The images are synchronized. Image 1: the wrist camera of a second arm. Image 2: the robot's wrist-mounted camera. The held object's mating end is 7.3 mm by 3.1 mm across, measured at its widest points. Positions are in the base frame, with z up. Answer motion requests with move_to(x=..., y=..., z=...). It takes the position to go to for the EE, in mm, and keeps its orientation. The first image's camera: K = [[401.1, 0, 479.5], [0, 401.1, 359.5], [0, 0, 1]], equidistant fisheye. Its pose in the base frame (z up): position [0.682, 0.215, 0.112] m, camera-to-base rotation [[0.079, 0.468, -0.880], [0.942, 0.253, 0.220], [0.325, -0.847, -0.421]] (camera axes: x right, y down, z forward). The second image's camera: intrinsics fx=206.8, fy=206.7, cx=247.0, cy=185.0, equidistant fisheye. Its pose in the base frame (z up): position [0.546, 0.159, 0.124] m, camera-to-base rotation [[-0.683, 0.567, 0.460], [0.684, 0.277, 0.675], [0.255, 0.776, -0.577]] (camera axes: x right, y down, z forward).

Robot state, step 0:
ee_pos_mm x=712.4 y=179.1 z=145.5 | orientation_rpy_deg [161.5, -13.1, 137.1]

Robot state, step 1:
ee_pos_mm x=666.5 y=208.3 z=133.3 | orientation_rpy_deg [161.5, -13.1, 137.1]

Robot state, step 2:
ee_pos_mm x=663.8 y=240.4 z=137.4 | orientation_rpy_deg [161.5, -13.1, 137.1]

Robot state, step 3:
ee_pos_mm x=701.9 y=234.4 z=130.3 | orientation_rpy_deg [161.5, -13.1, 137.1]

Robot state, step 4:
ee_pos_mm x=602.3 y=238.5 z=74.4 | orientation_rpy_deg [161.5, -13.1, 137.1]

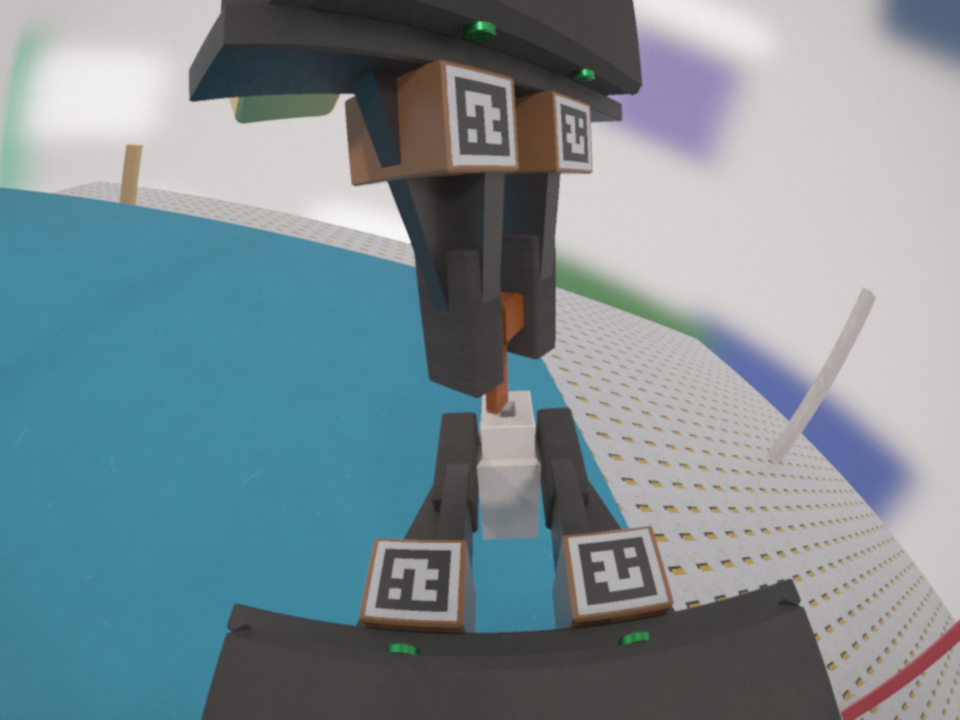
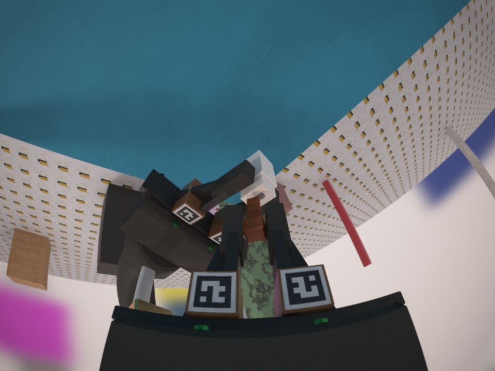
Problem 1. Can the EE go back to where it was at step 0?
move_to(x=712.4, y=179.1, z=145.5)

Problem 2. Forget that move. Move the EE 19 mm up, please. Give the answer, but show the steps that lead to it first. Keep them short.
Now at x=602.3 y=238.5 z=74.4
Move by x=0.0 y=0.0 z=19.0
x: 602.3 + 0.0 = 602.3
y: 238.5 + 0.0 = 238.5
z: 74.4 + 19.0 = 93.4
=> move_to(x=602.3, y=238.5, z=93.4)

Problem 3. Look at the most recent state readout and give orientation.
[161.5, -13.1, 137.1]

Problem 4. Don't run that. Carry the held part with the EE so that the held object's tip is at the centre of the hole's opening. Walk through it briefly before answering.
Now at x=602.3 y=238.5 z=74.4
Move by x=-1.7 y=3.0 z=-0.8
x: 602.3 - 1.7 = 600.6
y: 238.5 + 3.0 = 241.5
z: 74.4 - 0.8 = 73.6
=> move_to(x=600.6, y=241.5, z=73.6)
